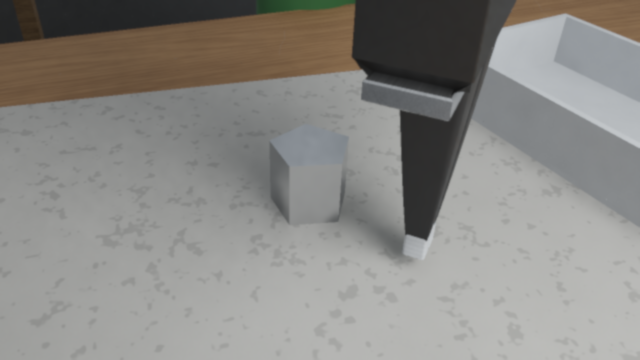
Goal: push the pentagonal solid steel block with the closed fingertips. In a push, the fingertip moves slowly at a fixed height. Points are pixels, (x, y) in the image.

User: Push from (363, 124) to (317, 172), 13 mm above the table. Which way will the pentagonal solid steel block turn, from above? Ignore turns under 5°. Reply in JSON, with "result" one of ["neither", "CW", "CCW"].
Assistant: {"result": "neither"}
